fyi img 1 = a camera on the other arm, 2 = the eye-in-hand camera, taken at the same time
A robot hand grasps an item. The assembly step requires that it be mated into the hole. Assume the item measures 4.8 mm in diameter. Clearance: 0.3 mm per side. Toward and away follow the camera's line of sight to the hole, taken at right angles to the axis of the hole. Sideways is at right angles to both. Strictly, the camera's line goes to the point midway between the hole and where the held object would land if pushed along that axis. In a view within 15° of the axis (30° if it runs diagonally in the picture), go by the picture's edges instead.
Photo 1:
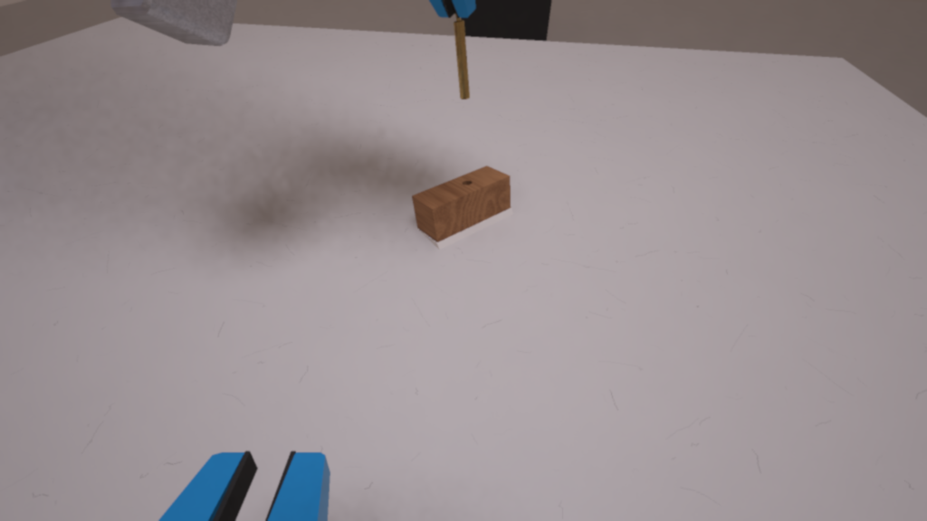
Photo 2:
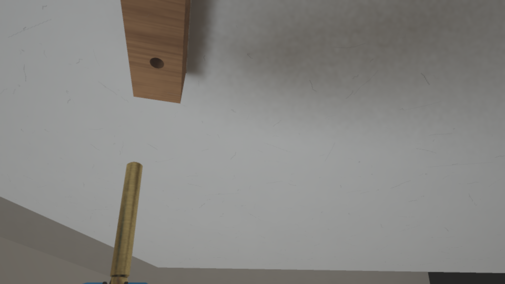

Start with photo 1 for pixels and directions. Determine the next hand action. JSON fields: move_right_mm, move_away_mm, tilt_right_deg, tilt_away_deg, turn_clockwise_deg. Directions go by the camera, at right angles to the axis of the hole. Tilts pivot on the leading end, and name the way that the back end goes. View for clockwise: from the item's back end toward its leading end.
{"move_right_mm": -2.6, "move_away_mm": -2.7, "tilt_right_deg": 0, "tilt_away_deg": -6, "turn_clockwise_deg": 0}
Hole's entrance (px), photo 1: (467, 182)
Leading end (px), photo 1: (465, 98)
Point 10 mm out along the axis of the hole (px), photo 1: (465, 165)
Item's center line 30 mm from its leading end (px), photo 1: (459, 27)
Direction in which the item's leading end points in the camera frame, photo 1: [0.10, 0.86, 0.50]
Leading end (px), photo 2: (134, 164)
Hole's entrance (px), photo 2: (156, 63)
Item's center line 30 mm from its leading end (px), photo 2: (121, 267)
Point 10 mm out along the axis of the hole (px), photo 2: (152, 81)
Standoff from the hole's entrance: 43 mm
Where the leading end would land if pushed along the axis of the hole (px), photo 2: (159, 70)
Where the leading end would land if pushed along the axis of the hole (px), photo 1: (471, 180)
